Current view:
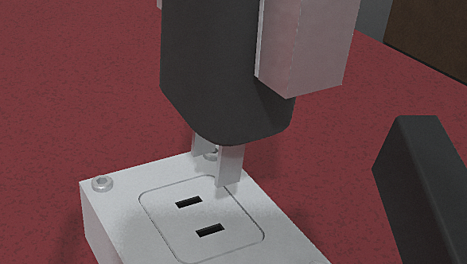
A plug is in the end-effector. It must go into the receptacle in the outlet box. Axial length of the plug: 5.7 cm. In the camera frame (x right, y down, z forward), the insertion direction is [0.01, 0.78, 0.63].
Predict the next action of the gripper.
Tilt the plug's top 2° left and 3° to the far side, pivoting on its leading end. Move the plug 3 mm left and 2 mm to the far side. Then slide it straight in.
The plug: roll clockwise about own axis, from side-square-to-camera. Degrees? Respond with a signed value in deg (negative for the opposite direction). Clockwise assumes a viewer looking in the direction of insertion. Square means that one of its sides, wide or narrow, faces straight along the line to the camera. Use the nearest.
-33
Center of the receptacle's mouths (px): (199, 215)
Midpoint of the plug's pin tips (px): (214, 168)
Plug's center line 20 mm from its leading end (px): (222, 102)
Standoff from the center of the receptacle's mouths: 18 mm
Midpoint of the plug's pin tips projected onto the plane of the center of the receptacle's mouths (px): (210, 222)
